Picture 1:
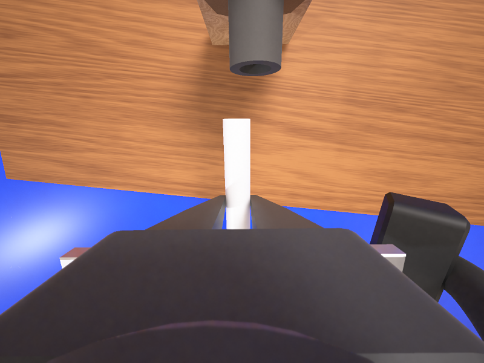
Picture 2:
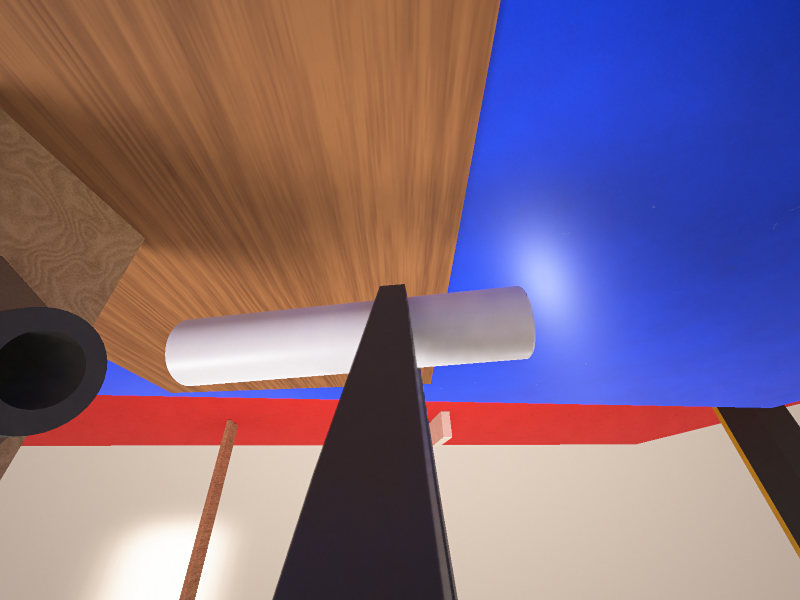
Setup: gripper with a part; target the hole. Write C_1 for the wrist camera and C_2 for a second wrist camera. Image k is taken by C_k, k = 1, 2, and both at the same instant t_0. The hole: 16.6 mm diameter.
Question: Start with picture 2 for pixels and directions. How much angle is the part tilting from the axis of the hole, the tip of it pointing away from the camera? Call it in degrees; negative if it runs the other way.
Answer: 0.0
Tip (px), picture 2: [192, 351]
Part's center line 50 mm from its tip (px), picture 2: [395, 333]
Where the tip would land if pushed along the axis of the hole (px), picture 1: [235, 73]
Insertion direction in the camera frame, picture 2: [-0.99, 0.10, 0.09]
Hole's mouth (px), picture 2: [43, 368]
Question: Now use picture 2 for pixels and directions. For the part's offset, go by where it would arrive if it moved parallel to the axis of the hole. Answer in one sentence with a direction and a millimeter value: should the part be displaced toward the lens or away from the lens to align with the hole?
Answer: It should be displaced 12 mm toward the lens.
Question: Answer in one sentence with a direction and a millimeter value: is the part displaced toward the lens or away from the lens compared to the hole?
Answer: It is displaced 12 mm away from the lens.
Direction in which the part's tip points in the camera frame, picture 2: [-0.99, 0.10, 0.09]
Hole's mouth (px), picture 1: [255, 69]
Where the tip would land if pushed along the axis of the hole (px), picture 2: [103, 360]
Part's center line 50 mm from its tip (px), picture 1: [237, 199]
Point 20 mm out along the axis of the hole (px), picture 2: [129, 361]
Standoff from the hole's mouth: 24 mm
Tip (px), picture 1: [236, 119]
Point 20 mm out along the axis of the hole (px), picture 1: [254, 110]
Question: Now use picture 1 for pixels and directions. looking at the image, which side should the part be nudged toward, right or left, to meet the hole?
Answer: right
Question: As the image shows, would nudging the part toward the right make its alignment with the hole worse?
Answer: No
